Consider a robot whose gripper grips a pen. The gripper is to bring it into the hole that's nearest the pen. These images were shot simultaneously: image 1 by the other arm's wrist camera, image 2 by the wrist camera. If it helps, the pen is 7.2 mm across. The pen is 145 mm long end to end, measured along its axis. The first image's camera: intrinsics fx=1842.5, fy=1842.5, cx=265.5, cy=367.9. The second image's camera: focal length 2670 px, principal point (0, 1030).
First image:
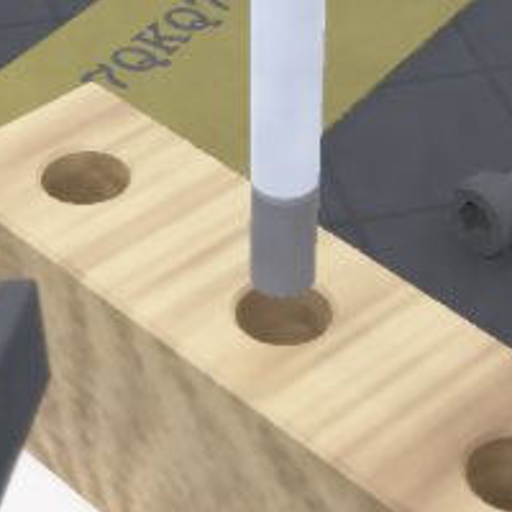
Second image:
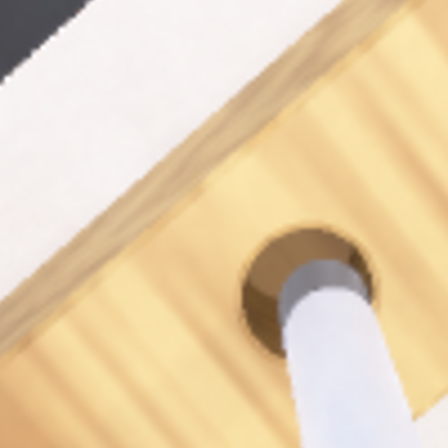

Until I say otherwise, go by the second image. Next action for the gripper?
It's lined up and straight, so push it straight in.
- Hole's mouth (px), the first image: (283, 309)
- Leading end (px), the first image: (282, 283)
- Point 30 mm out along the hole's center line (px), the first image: (288, 81)
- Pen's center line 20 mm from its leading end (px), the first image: (285, 134)
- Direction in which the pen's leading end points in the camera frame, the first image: [-0.01, 0.73, 0.68]
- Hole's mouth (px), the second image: (307, 297)
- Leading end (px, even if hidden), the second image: (322, 302)
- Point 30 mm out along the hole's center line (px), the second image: (325, 370)
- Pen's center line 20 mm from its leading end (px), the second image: (335, 349)
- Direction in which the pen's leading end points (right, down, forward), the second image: [0.06, -0.42, 0.90]
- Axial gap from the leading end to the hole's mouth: 3 mm
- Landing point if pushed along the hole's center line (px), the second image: (320, 296)
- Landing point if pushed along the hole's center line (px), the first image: (282, 303)
